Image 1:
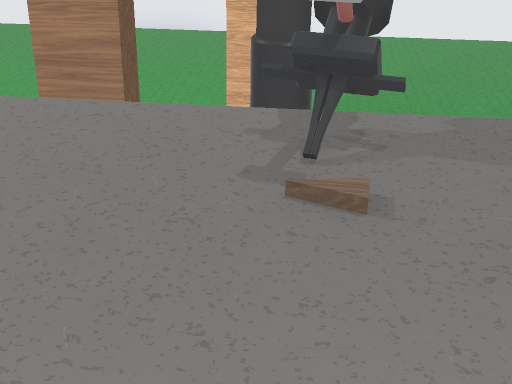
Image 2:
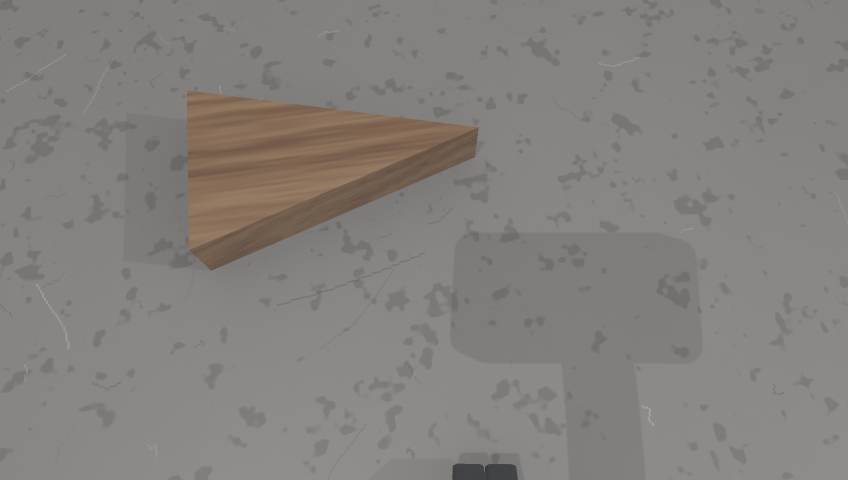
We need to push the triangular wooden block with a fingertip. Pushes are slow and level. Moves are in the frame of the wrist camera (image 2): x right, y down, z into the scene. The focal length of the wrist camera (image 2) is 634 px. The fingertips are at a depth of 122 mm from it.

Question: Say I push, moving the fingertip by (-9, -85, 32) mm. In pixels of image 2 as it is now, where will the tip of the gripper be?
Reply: (433, 74)

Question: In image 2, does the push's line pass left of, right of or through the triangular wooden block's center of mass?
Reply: Right of it

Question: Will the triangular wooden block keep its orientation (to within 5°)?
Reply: No.
